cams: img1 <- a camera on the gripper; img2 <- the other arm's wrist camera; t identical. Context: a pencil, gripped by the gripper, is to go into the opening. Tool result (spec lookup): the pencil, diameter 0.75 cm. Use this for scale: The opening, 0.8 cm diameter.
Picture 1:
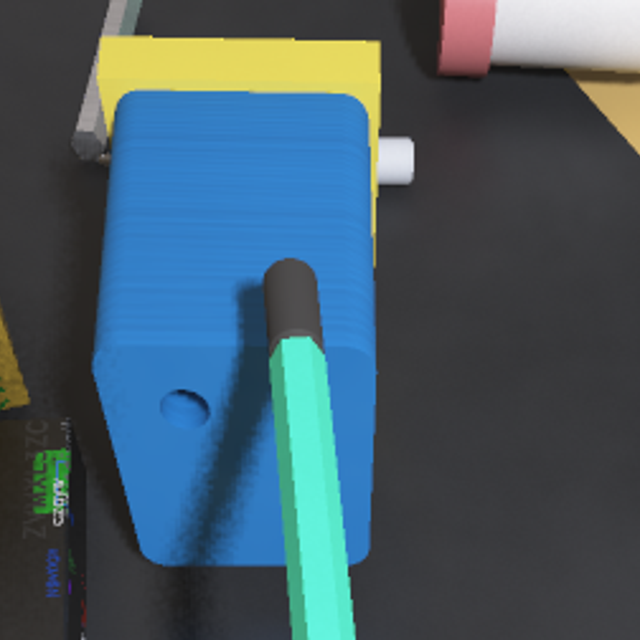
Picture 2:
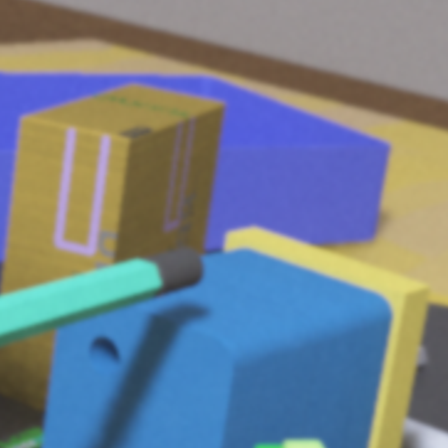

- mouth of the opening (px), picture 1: (184, 409)
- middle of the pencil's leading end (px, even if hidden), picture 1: (289, 277)
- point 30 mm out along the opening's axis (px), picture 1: (177, 565)
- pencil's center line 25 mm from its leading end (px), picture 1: (302, 418)
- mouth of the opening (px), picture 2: (104, 355)
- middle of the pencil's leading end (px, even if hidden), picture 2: (190, 266)
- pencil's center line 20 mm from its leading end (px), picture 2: (126, 285)
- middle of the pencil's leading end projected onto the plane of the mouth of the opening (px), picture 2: (191, 266)
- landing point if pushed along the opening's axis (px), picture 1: (289, 275)

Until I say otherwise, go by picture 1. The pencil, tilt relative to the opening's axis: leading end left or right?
left

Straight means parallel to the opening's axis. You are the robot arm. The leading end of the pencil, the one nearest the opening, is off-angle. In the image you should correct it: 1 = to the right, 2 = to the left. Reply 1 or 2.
1

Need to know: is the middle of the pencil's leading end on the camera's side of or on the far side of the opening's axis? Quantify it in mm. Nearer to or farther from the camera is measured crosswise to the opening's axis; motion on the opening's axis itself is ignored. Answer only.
25.8 mm to the camera's side

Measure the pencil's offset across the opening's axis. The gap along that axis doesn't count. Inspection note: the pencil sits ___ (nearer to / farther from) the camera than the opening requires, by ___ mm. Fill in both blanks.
Nearer to, 25.8 mm

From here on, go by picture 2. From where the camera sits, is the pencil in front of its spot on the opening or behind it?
in front

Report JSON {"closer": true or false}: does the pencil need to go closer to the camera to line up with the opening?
{"closer": false}

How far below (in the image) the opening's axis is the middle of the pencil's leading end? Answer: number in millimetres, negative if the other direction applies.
-12.5

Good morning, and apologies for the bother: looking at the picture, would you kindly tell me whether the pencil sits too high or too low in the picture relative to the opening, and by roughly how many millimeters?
Too high, by 12.5 mm
